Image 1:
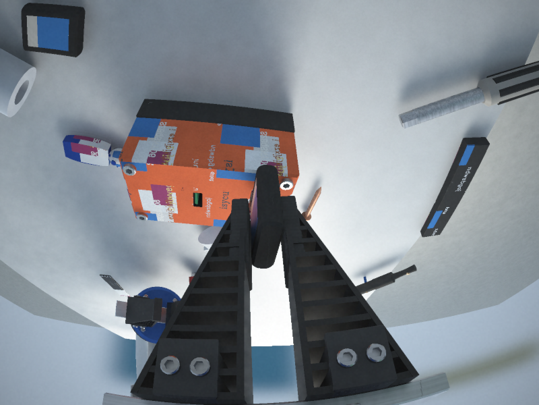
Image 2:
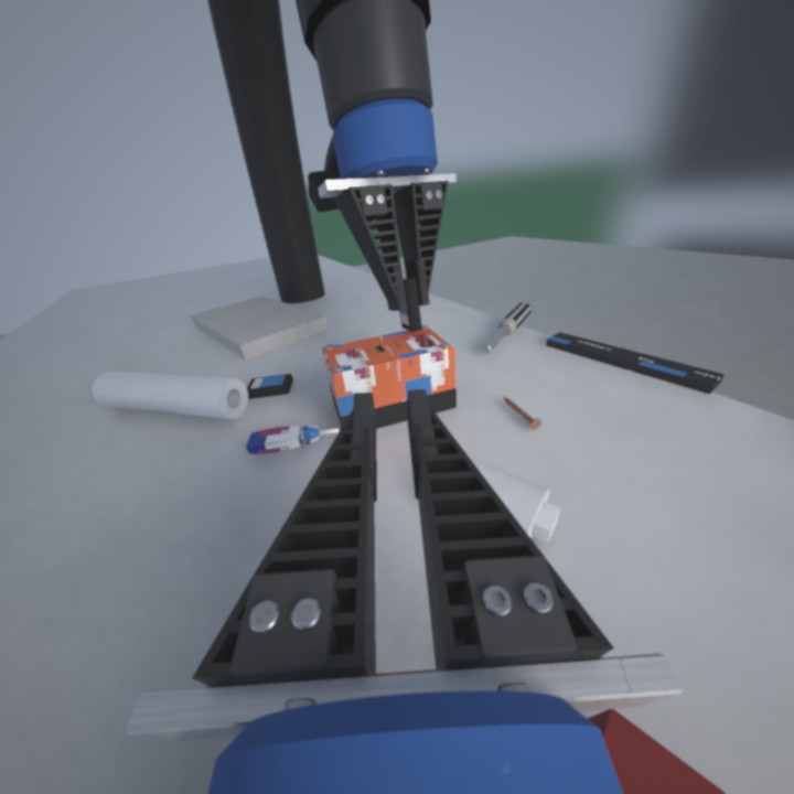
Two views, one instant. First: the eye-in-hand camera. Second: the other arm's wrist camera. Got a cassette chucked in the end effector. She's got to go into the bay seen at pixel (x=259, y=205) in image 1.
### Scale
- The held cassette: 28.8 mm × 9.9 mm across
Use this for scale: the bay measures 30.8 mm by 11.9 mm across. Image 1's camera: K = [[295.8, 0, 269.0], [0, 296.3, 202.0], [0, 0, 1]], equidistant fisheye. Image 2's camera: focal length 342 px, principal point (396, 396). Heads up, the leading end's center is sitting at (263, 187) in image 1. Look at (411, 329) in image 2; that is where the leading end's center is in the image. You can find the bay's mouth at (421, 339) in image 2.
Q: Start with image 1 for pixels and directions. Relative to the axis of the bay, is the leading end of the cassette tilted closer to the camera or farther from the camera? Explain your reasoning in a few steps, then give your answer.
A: If it were straight, the cassette would be seen about 50° from end-on
It's seen about 39° from end-on
Its rear end leans 50 - 39 = 11° closer to the camera, so its leading end points farther from the camera
So: Farther

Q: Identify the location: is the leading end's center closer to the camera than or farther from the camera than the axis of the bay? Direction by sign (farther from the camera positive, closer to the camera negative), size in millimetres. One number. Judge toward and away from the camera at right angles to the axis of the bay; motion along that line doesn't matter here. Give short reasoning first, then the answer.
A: Image 1: leading end at (263, 187), bay at (259, 205)
Image 2: leading end at (411, 329), bay at (421, 339)
Let g be the gap along the axis, d the offset away from image 1's camera, and s the offset to the right in image 1
s ≈ 2.1 mm
In image 1 it looks -8.6 mm out along the axis: 0.81 g + 0.59 d = -8.6
In image 2 it looks 9.1 mm out along the axis: 0.93 g - 0.33 d + 0.19 s = 9.1
Solving: g = 2.8 mm, d = -18.4 mm
So: -18.4

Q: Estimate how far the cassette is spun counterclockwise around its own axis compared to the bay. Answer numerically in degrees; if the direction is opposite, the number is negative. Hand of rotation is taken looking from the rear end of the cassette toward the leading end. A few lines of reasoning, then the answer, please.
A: Across its leading end, its midline runs from (255, 187) to (271, 188)
Matched to the bay, that would run from (255, 187) to (271, 188)
So it's rolled about 0°
So: 0

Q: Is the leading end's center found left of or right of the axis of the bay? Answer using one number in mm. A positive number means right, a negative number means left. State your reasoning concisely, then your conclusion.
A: Leading end at (263, 187), bay at (259, 205)
Gap along the axis ≈ 2.8 mm
Pushed straight in, it lands at (263, 183)
Its miss has a component of 4.0 px right
Scale that way ≈ 1.93 px/mm
Offset = 4.0 / 1.93 = 2.1 mm
So: 2.1

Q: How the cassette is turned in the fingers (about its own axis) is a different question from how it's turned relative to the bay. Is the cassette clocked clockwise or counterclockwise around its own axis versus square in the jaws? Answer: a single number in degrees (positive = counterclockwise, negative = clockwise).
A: -11
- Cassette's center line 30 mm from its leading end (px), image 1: (266, 233)
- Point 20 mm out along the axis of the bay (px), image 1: (259, 237)
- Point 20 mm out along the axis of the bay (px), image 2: (420, 314)
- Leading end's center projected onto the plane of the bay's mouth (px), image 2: (412, 332)
